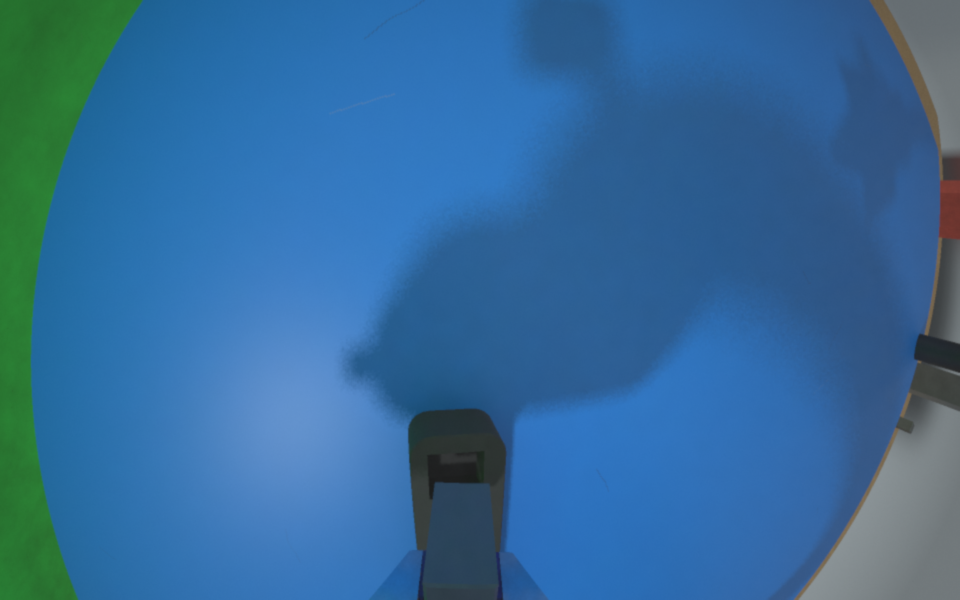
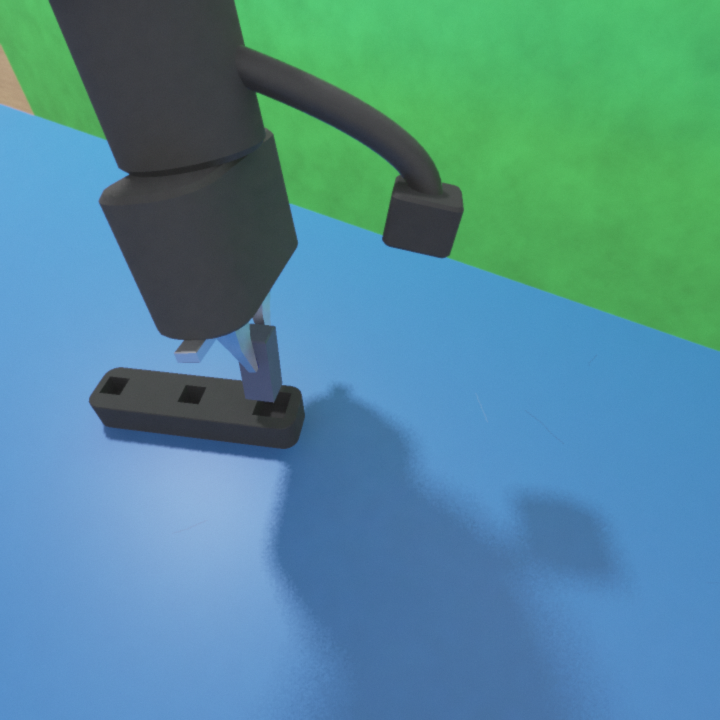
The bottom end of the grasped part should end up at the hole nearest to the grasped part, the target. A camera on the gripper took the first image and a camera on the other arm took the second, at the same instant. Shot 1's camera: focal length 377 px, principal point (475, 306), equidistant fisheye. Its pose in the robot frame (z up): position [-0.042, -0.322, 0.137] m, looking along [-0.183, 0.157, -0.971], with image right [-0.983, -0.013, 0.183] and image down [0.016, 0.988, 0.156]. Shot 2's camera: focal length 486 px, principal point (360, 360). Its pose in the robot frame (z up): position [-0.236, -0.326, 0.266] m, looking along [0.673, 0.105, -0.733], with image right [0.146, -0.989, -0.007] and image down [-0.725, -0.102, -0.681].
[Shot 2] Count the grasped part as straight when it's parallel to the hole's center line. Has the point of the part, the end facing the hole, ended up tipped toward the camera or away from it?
Toward the camera

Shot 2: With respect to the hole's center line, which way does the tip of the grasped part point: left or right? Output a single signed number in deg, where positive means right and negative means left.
-4

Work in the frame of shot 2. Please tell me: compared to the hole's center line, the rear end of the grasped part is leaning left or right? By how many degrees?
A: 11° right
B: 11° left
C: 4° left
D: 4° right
D

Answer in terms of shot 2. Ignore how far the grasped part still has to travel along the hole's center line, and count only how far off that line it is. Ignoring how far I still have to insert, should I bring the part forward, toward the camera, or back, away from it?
I should bring it forward.

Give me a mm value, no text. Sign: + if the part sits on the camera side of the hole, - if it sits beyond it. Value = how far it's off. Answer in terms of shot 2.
-1.2

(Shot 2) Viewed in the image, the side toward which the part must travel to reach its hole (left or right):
Right

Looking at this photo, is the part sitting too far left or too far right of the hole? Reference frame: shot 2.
It's sitting too far left.
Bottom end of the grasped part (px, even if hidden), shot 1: (461, 502)
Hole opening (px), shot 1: (456, 476)
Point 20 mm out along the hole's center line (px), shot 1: (465, 510)
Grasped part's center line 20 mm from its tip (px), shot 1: (461, 542)
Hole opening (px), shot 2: (272, 403)
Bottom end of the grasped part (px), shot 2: (264, 391)
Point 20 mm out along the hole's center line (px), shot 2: (267, 383)
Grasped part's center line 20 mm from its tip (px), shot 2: (260, 366)
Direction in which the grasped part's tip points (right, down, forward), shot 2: [-0.01, 0.79, 0.61]
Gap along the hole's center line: 11.6 mm
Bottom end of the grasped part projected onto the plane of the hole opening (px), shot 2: (267, 403)
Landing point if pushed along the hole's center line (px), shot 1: (457, 483)

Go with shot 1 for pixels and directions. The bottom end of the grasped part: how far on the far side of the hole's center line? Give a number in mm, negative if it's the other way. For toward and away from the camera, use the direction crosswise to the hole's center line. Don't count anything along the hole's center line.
3.2

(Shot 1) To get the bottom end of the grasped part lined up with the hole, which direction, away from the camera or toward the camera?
Toward
